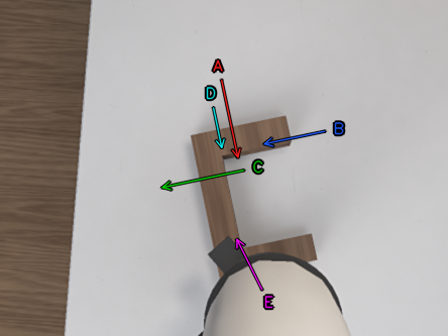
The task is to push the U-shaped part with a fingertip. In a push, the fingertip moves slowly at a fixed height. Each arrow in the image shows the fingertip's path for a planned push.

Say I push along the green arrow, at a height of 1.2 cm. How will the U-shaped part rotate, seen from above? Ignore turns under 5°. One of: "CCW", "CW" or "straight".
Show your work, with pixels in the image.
The push goes from [243, 170] to [162, 187].
In the image, it goes mostly left.
The center of mass is at [242, 200].
The push's line passes above the center of mass.
Pushing left, above the center of mass, turns it counterclockwise.
Answer: CCW
